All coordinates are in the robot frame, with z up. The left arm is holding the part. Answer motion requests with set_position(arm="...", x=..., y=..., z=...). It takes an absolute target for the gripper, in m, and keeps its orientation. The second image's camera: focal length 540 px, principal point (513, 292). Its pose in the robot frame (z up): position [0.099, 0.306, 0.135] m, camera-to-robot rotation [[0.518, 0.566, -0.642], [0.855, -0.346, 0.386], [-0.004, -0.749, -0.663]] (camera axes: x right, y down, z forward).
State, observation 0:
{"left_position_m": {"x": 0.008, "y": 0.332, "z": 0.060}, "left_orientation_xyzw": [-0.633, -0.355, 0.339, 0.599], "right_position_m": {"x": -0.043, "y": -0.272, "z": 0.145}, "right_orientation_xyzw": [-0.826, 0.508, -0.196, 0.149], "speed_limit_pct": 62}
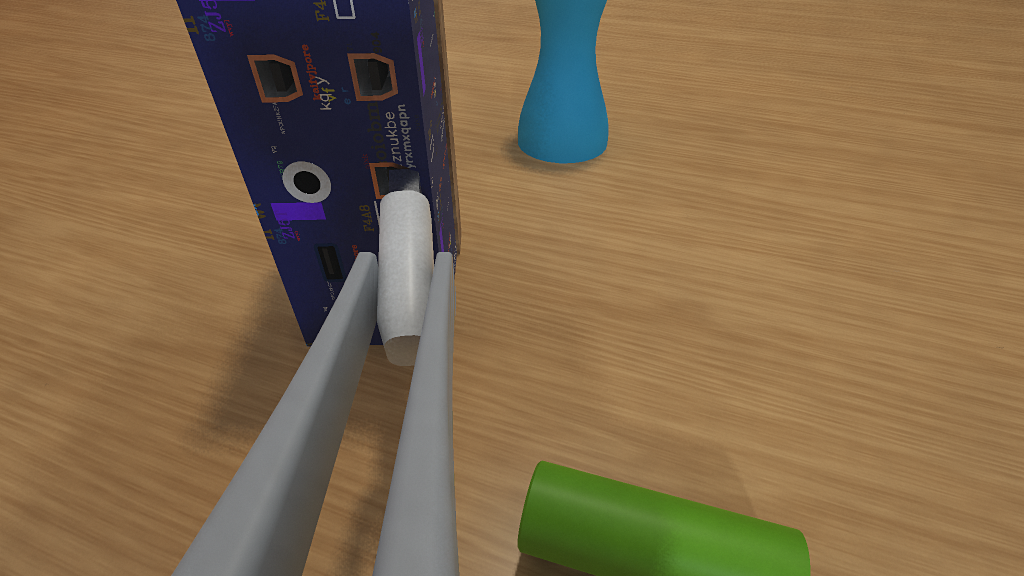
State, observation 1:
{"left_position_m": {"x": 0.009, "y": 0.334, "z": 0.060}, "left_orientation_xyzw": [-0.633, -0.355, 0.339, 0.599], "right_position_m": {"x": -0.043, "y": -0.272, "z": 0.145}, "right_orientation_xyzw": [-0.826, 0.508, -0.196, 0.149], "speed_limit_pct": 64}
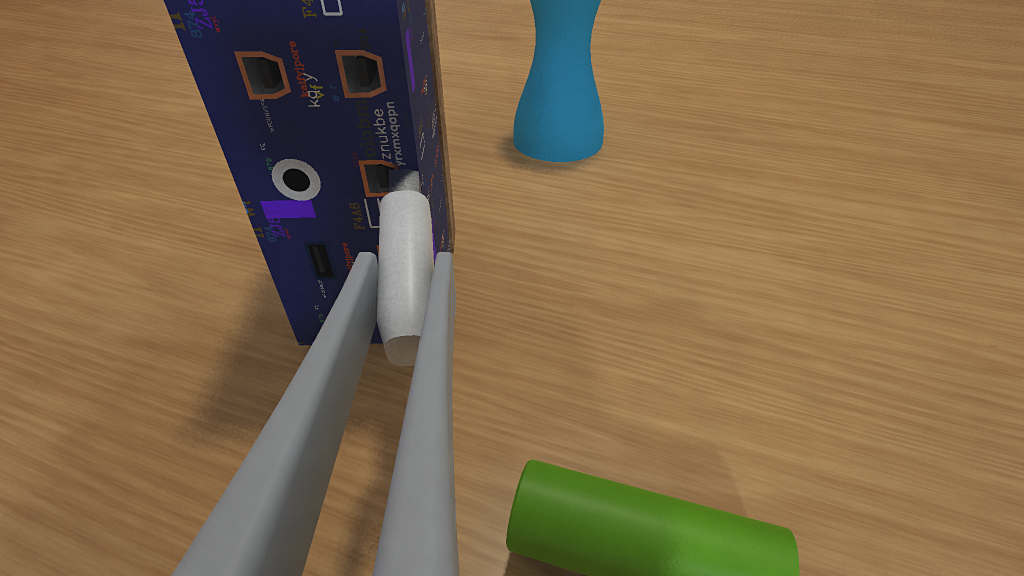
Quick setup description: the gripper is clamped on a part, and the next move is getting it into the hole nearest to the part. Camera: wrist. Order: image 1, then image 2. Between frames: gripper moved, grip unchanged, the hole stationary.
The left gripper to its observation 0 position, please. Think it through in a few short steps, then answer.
Now at {"x": 0.009, "y": 0.334, "z": 0.060}
Move by {"x": -0.001, "y": -0.002, "z": 0.000}
x: 0.009 - 0.001 = 0.008
y: 0.334 - 0.002 = 0.332
z: 0.060 + 0.000 = 0.060
Final answer: set_position(arm="left", x=0.008, y=0.332, z=0.060)

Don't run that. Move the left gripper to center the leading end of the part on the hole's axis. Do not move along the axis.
set_position(arm="left", x=0.006, y=0.328, z=0.060)

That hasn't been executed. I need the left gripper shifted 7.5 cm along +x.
set_position(arm="left", x=0.084, y=0.334, z=0.060)

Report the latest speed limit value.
64%
